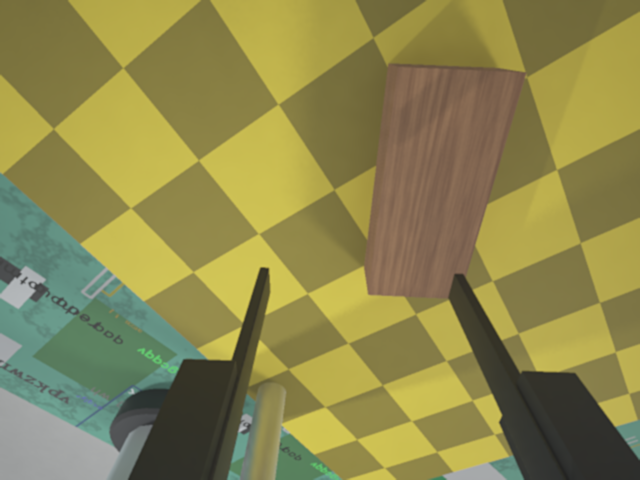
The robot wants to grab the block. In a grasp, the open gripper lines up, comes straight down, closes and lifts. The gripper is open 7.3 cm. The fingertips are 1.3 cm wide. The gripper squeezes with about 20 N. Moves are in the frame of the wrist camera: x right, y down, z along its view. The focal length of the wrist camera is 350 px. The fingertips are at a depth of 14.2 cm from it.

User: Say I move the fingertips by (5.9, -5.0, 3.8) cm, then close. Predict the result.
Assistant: A finger hits the block on the way in.

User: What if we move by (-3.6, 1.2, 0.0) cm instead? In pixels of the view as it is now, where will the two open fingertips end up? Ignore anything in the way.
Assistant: (183, 308) and (362, 314)

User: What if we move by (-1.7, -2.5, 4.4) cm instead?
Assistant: (249, 223) and (386, 227)
